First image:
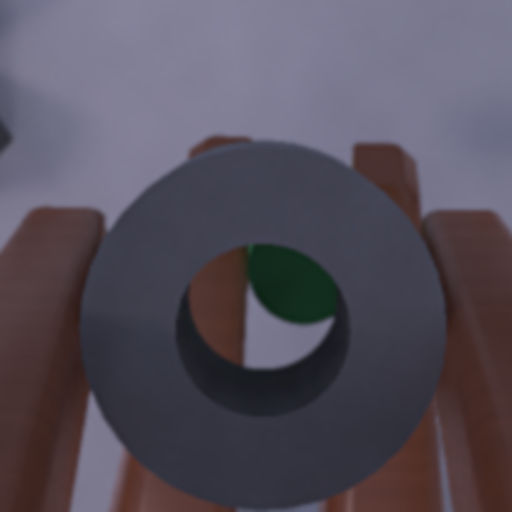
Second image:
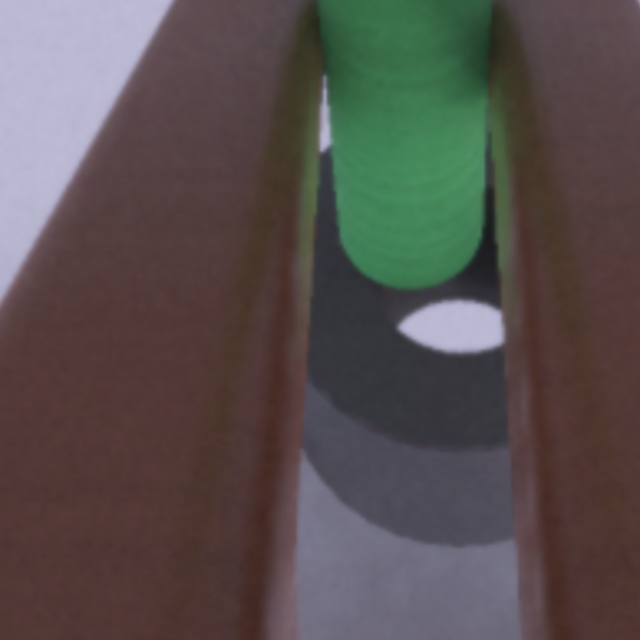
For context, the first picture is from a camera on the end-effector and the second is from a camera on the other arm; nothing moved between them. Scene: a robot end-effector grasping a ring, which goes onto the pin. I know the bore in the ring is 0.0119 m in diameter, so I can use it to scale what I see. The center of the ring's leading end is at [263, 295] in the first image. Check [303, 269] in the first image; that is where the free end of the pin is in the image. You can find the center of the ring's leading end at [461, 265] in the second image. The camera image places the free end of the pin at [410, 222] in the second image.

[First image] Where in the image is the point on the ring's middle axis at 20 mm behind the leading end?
[262, 330]

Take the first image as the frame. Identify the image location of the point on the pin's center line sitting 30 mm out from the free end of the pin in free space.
[315, 318]

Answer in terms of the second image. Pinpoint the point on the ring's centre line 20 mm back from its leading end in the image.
[459, 376]

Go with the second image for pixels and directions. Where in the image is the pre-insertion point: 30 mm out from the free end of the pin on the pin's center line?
[415, 388]

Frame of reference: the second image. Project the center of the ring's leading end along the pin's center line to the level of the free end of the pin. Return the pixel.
[461, 251]

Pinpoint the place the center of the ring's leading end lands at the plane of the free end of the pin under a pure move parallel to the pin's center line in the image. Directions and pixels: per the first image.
[263, 292]

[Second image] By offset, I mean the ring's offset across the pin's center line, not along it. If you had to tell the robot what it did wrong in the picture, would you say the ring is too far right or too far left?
I'd say it's too far right.

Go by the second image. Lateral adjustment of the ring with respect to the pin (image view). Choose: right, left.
Left

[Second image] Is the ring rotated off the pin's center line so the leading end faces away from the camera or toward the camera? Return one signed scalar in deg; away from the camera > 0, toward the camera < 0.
0

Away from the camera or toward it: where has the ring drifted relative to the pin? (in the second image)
Toward it

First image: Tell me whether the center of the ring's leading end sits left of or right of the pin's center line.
Left

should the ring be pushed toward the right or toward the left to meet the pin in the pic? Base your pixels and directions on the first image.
toward the right
